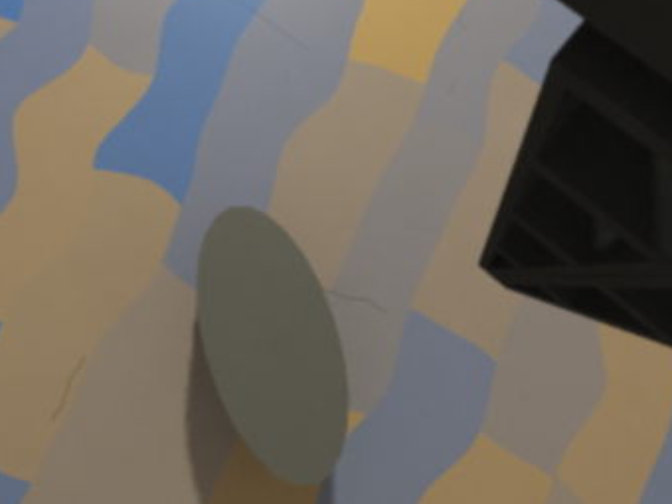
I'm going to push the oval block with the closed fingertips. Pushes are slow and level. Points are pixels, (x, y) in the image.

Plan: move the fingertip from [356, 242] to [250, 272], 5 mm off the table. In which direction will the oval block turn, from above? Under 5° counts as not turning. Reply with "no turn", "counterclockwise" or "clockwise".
counterclockwise
